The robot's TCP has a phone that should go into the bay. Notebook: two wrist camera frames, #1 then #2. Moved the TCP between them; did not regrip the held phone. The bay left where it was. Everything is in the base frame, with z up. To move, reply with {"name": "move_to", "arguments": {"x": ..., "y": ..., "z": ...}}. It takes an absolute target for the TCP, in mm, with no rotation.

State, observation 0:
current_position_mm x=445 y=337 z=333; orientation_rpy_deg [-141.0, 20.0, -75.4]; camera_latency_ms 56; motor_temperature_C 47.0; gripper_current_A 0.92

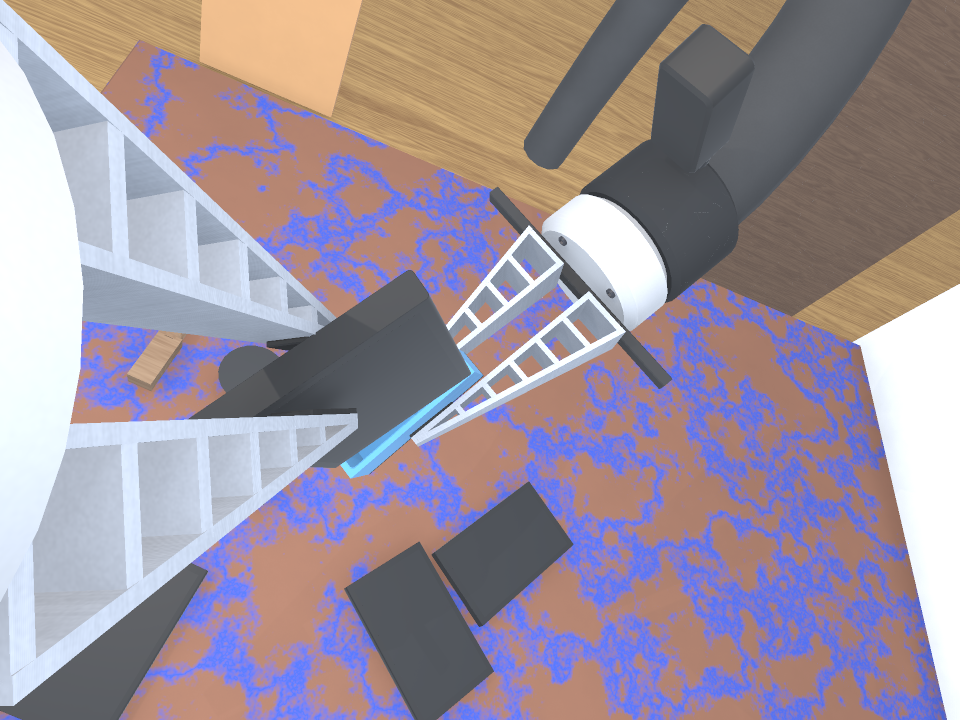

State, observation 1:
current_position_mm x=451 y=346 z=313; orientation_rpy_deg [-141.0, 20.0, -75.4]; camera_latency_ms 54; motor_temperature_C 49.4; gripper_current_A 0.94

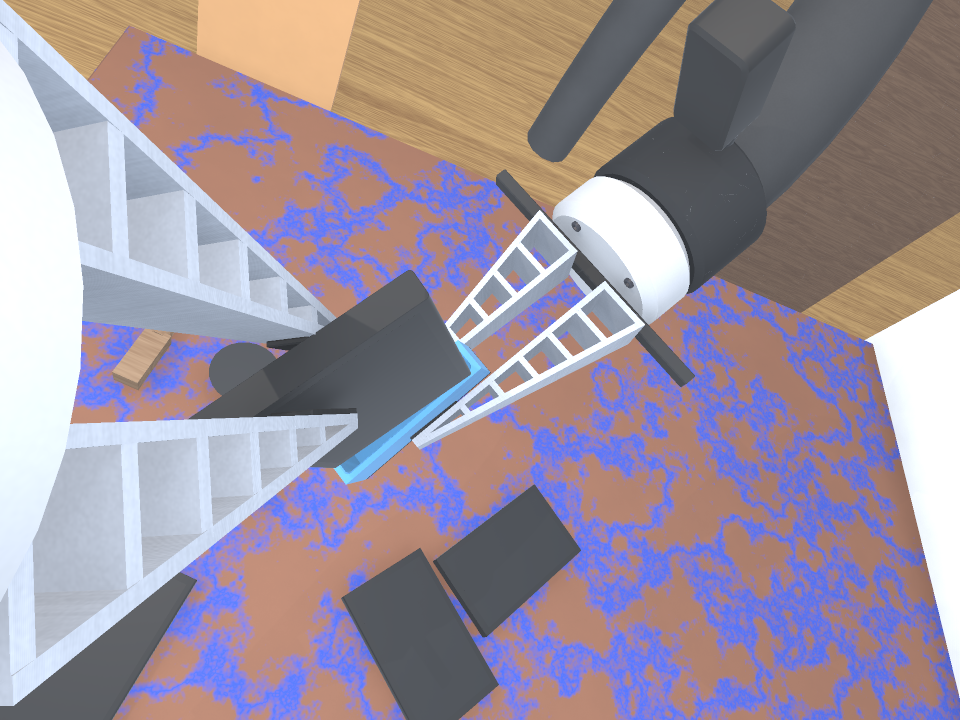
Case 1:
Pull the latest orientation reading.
[-141.0, 20.0, -75.4]
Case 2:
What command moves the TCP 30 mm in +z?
{"name": "move_to", "arguments": {"x": 451, "y": 346, "z": 343}}
